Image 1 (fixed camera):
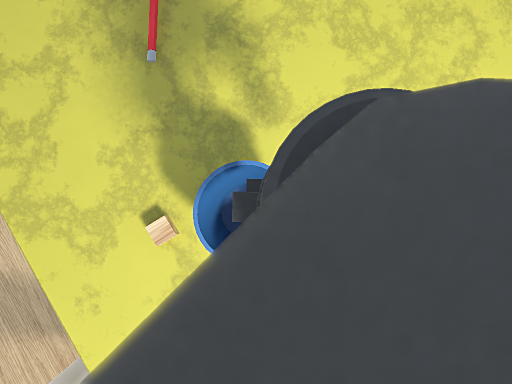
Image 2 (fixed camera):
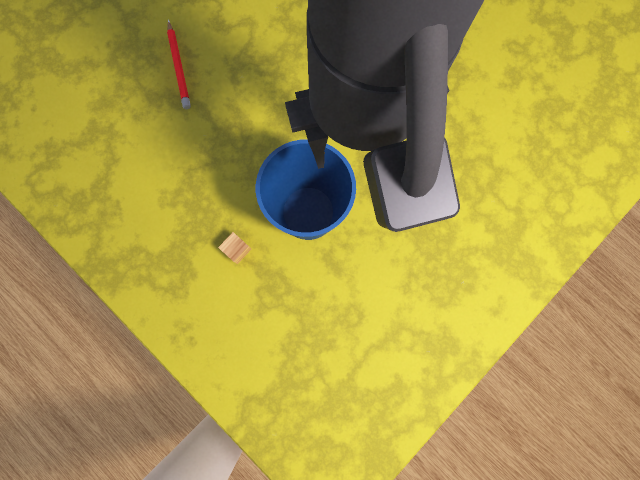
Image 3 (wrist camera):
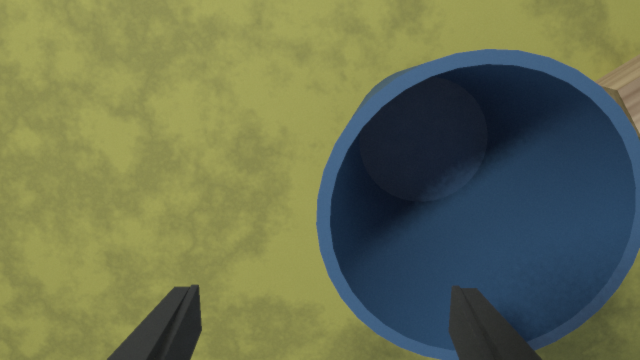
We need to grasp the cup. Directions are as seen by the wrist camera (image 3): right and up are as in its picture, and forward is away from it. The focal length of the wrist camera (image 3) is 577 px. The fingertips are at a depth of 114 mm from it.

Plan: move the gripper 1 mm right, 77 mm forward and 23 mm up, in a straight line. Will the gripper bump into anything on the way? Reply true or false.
false

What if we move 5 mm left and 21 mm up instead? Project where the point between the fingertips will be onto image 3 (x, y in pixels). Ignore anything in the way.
[297, 200]

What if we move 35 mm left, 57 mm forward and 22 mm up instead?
[205, 191]

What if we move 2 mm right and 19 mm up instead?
[333, 211]
